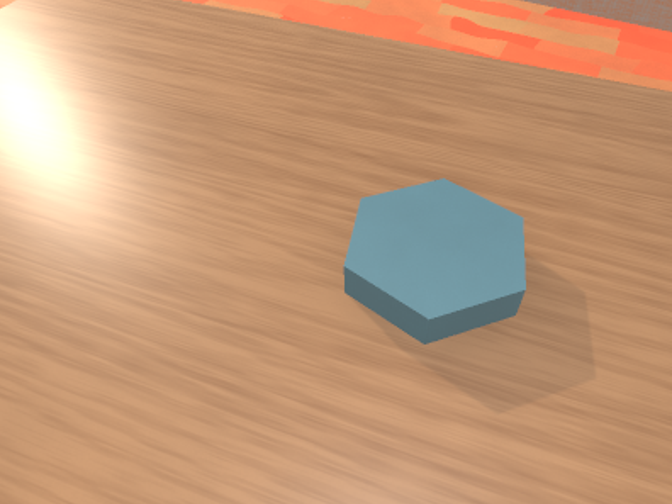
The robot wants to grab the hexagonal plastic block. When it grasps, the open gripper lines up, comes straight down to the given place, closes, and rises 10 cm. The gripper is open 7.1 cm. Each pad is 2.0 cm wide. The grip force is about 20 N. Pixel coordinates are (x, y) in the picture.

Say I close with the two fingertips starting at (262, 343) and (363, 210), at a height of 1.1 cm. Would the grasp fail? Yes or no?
Yes
